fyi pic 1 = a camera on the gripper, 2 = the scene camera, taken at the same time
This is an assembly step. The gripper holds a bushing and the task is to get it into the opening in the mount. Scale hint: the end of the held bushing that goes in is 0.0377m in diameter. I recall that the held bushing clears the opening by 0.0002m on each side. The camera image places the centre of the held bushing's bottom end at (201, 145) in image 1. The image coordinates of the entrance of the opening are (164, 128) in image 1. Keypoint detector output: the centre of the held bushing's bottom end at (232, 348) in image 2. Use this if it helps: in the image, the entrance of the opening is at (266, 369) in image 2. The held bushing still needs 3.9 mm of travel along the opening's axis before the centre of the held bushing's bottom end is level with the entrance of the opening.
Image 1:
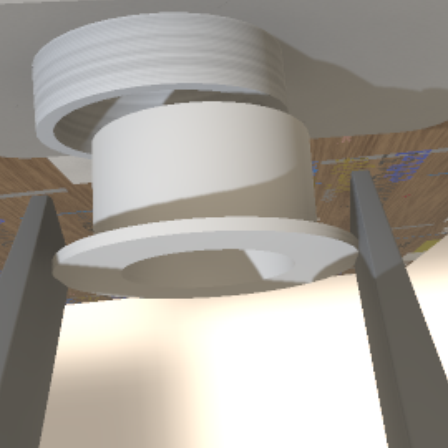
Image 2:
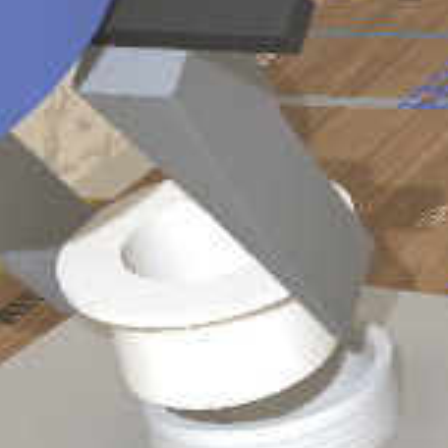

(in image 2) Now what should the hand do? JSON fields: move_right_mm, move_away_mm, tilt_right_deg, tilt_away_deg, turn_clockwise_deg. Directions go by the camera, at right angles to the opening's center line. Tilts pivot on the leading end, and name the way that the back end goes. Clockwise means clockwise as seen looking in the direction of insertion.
{"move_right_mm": 5.1, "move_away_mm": -3.4, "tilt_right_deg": 1, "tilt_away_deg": 5, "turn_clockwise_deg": 0}
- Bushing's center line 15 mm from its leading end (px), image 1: (206, 228)
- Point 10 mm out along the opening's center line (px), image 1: (169, 183)
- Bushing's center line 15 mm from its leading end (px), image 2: (214, 274)
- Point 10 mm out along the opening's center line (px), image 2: (256, 318)
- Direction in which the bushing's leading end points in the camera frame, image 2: [0.12, 0.89, 0.44]
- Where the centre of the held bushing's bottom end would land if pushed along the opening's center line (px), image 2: (236, 367)
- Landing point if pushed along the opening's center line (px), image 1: (199, 124)
